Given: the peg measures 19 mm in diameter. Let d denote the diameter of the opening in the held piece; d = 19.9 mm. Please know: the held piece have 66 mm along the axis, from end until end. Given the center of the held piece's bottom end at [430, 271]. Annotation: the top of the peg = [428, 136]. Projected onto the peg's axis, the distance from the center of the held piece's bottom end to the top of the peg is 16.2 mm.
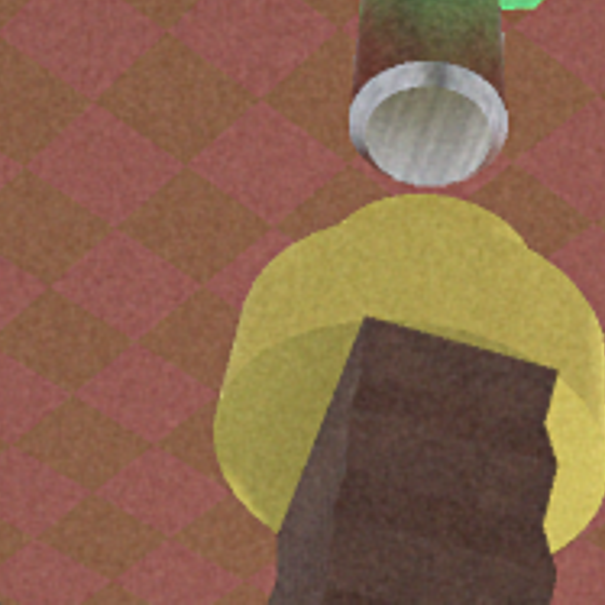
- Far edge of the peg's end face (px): [427, 185]
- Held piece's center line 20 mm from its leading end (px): [412, 429]
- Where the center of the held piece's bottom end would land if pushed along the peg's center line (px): [431, 170]
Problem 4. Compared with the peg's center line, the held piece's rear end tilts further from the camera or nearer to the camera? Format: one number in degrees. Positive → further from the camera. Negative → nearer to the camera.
2
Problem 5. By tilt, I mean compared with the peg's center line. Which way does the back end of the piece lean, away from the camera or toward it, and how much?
Away from the camera, 2 degrees.
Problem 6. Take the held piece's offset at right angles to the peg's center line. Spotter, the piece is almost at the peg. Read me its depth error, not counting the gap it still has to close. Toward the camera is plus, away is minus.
-5.1 mm
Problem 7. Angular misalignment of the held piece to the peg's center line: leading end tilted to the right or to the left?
Right
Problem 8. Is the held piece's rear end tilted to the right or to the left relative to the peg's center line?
Left
